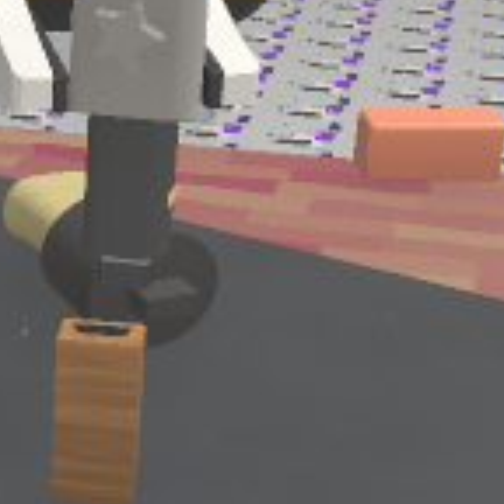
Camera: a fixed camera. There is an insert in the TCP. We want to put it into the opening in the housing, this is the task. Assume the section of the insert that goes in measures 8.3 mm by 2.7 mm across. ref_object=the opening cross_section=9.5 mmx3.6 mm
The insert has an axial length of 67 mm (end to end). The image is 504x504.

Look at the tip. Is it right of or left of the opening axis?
Right

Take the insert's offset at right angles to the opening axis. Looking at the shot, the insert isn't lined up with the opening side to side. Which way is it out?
Right

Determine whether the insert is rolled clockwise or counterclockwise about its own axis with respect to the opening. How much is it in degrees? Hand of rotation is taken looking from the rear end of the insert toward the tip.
Can't tell exactly from this view: probably between 12.0 degrees clockwise and 18.0 degrees counterclockwise. I'd look again from closer, or from another side.

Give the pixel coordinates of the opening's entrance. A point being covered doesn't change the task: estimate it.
(101, 329)

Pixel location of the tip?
(123, 284)

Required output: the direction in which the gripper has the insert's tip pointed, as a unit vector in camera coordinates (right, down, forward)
[0.01, 0.89, 0.46]

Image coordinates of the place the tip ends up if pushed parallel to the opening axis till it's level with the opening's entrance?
(121, 330)
